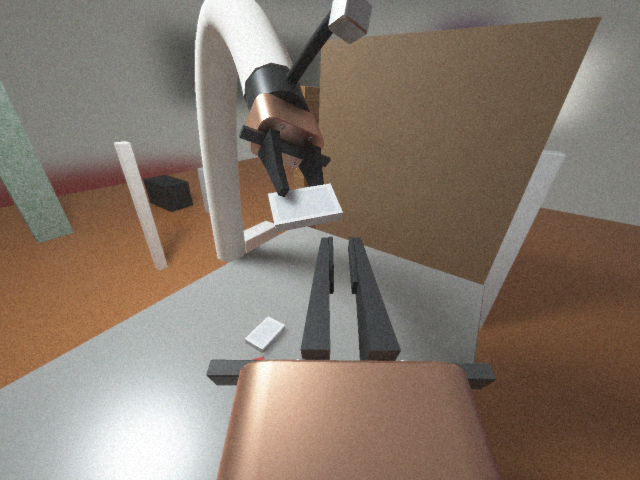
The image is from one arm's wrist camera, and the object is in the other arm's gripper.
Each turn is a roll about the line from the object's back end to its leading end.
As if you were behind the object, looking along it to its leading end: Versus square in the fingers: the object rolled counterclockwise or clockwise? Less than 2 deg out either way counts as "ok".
Clockwise
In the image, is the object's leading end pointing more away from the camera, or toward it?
Toward
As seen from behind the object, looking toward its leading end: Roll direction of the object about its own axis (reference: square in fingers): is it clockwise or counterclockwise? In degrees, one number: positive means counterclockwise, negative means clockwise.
-31
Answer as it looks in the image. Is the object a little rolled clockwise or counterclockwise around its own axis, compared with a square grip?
Counterclockwise
